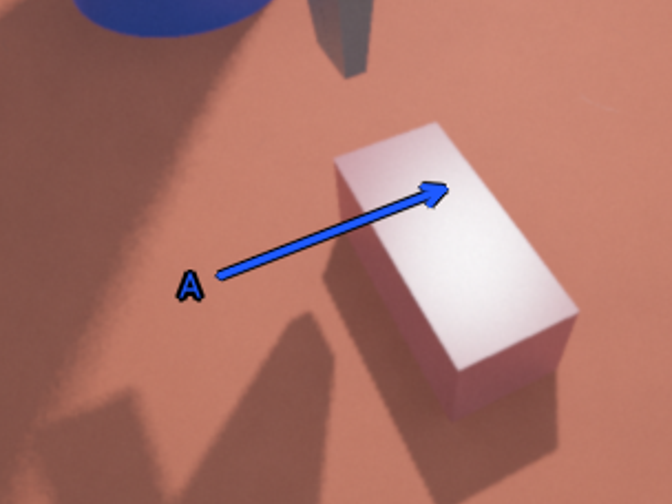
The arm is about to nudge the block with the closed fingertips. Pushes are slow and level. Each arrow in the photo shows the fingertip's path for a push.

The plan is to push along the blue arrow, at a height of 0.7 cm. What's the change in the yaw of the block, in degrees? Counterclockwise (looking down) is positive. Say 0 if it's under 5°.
-45
